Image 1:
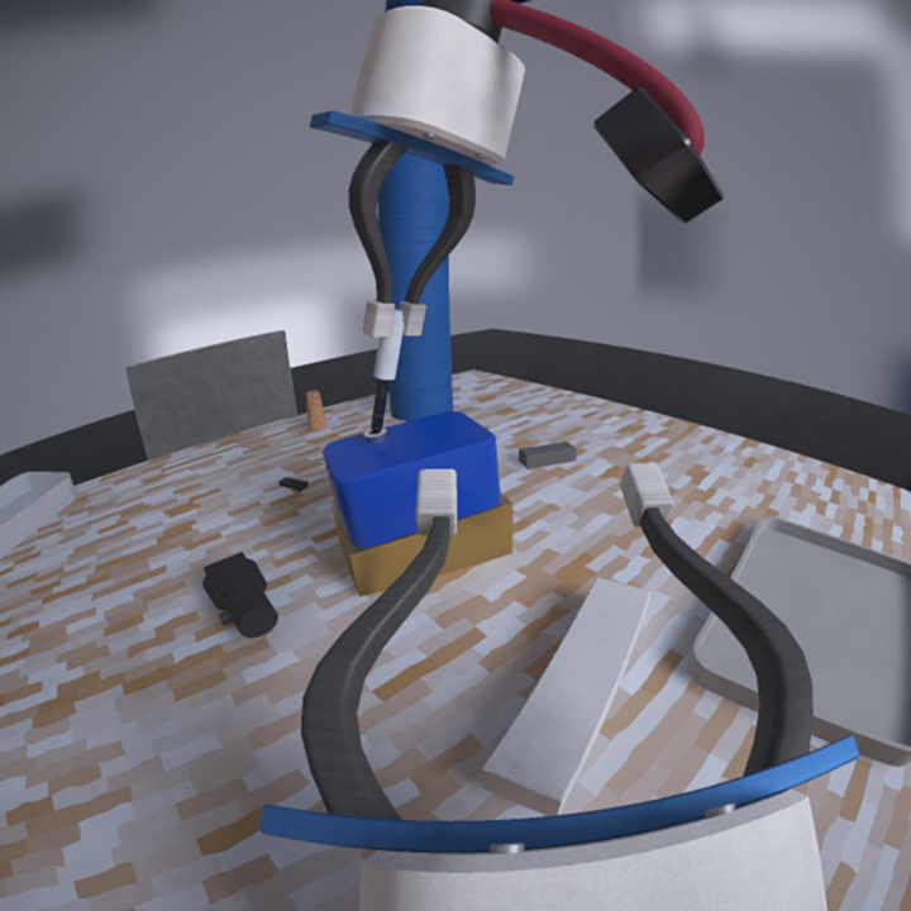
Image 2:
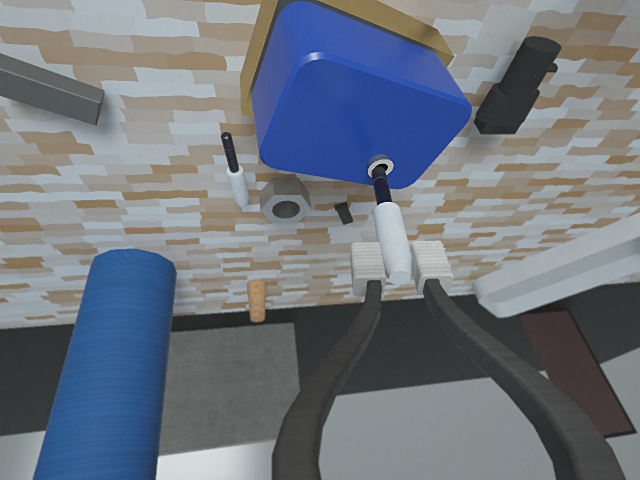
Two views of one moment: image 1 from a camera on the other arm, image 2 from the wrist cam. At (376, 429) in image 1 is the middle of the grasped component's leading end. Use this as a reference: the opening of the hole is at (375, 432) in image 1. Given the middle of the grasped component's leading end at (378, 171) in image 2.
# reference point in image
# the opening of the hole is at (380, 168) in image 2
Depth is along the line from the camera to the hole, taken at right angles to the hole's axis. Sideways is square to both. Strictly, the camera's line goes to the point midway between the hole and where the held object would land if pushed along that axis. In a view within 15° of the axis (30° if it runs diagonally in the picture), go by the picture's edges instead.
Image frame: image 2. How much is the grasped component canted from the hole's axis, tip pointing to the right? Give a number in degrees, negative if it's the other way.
5
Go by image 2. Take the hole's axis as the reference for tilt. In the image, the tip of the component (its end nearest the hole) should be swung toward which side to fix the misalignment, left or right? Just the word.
left
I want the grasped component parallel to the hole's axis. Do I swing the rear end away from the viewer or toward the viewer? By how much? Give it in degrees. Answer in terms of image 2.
away, 18°
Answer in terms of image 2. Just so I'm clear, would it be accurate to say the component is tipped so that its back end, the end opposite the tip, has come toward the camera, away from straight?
Yes
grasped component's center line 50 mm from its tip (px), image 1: (390, 338)
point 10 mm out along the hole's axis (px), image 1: (371, 414)
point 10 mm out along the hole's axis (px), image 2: (387, 185)
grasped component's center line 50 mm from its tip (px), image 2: (393, 248)
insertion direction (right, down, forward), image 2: [-0.20, -0.82, 0.54]
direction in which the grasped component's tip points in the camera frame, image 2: [-0.01, -0.67, 0.74]
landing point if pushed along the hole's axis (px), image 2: (377, 170)
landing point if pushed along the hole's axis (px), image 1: (376, 431)
